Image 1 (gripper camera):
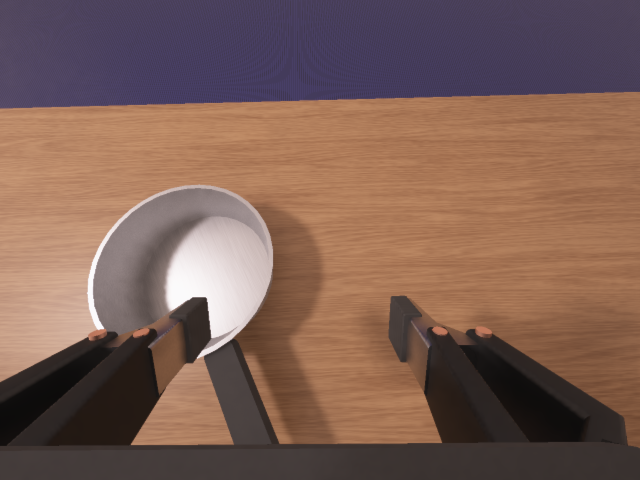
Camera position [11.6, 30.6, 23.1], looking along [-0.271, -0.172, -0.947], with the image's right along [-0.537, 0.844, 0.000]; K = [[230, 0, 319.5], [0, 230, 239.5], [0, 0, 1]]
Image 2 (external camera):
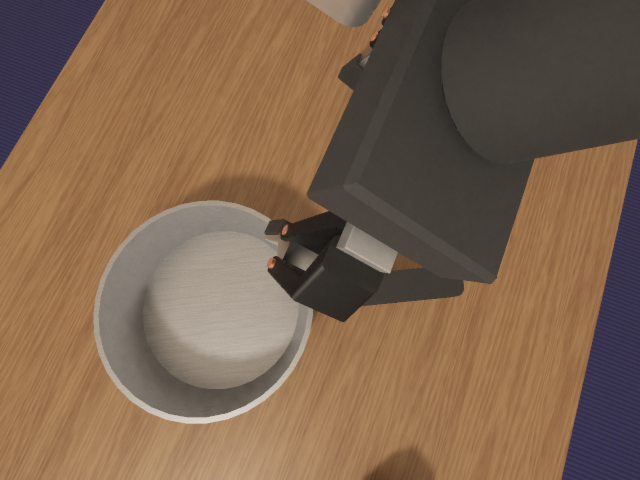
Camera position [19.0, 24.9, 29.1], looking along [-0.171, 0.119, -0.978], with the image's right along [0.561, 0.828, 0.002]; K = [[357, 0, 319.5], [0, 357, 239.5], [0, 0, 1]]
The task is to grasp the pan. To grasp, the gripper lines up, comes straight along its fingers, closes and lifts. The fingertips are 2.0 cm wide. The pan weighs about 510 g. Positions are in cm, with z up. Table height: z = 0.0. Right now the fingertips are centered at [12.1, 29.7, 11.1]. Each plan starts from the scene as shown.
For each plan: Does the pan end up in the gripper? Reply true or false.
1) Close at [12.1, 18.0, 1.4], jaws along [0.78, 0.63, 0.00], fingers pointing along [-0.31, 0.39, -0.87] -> false
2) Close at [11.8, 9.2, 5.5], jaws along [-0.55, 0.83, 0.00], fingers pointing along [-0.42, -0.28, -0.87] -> false
